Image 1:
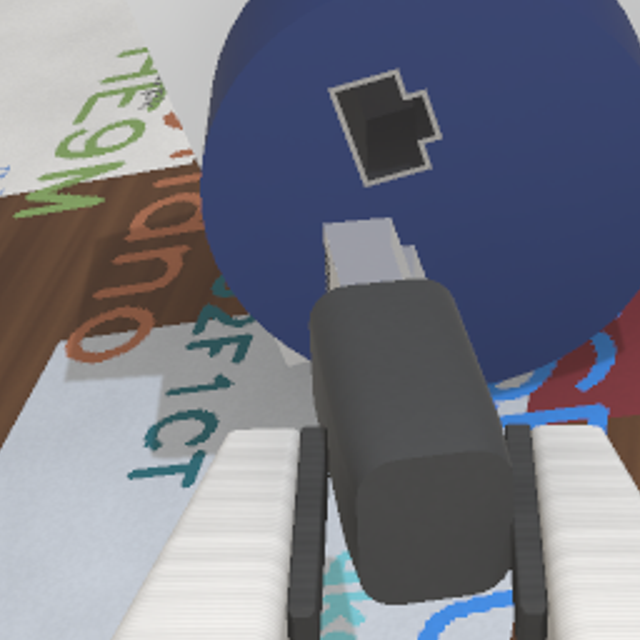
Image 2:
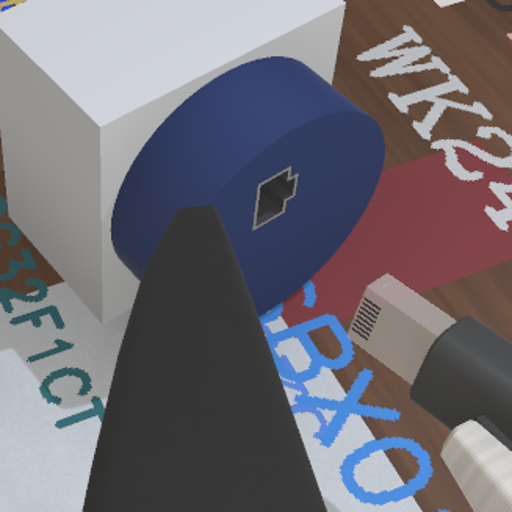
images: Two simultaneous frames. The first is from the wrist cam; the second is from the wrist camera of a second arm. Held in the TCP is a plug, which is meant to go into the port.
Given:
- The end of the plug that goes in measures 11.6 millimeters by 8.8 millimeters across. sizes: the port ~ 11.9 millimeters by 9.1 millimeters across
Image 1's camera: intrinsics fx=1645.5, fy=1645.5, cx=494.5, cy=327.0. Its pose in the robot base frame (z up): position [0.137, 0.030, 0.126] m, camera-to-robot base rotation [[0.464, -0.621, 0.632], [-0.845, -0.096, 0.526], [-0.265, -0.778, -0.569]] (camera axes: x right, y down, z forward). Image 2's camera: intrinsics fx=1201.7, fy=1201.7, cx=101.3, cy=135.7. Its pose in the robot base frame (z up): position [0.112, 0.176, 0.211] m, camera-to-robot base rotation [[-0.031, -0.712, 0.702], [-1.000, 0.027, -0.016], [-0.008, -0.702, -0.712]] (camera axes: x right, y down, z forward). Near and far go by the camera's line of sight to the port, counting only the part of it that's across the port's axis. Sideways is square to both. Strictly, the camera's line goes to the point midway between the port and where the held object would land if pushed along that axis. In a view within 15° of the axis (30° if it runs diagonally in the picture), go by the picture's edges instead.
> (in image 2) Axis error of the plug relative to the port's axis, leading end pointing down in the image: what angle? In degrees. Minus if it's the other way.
7

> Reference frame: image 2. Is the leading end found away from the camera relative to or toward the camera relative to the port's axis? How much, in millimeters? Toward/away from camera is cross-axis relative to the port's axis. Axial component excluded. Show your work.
Image 2: leading end at [366, 304], port at [271, 198]
Image 1: leading end at [358, 271], port at [381, 129]
Let g be the gap along the axis, d the offset away from image 2's camera, and s the offset downward in image 2
s ≈ 2.4 mm
In image 2 it looks 24.4 mm out along the axis: 0.89 g + 0.46 d = 24.4
In image 1 it looks -2.9 mm across the axis (right is positive): 0.74 d - 0.67 s = -2.9
Solving: g = 28.3 mm, d = -1.7 mm
So: 1.7 mm toward

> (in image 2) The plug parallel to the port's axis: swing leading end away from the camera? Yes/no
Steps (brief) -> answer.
Leading end at [366, 304]
20 mm back along its center line: [463, 373]
If it were straight, that would be at [451, 384]
The difference has a component of 2.3 px away from the camera
At about 1.74 px/mm, that's 2.3 / 1.74 = 1.3 mm
Its rear end leans asin(1.3 / 20) = 4° that way, so its leading end points toward the camera
So: Yes

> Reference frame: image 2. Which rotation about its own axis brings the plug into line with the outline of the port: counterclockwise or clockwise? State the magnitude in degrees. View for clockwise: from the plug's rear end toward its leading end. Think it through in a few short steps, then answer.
Across its leading end, its midline runs from [356, 328] to [376, 279]
Matched to the port, that would run from [361, 324] to [370, 283]
So it's rolled about 17° clockwise
So: 17° counterclockwise

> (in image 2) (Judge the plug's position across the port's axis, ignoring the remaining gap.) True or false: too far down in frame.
True
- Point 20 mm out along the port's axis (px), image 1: [385, 221]
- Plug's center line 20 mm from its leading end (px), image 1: [391, 381]
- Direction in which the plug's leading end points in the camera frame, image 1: [-0.22, -0.52, 0.83]
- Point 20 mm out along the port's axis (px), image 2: [345, 266]
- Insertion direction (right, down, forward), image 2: [-0.58, -0.58, 0.58]
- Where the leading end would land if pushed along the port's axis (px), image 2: [259, 205]
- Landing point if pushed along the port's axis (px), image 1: [355, 135]
